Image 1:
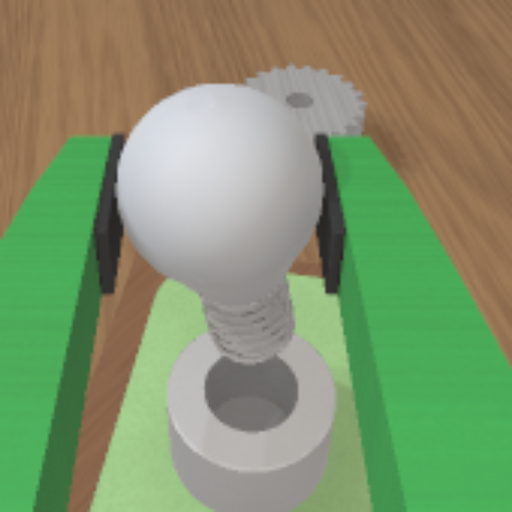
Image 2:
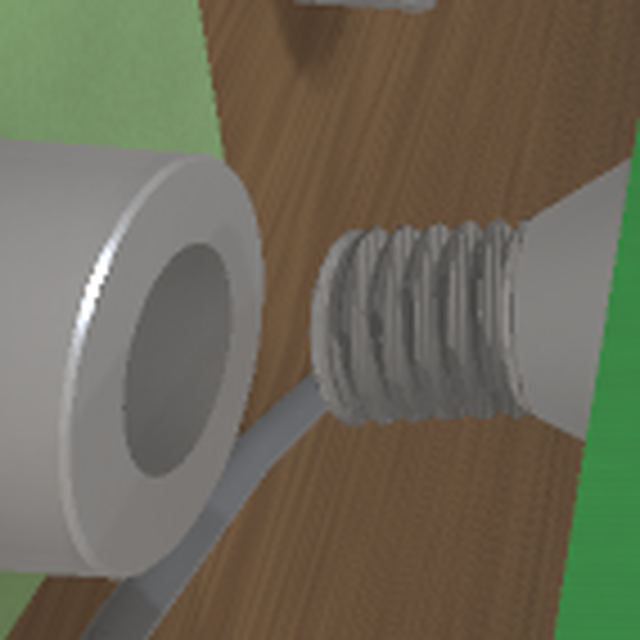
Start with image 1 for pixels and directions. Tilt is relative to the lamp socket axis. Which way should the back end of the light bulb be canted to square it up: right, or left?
It should be canted right.
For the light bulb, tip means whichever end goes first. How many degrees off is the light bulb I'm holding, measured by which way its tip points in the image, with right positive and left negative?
10°
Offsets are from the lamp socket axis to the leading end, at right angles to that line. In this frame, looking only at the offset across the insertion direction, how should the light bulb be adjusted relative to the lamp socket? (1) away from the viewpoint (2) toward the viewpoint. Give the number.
2
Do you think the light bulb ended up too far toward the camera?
No
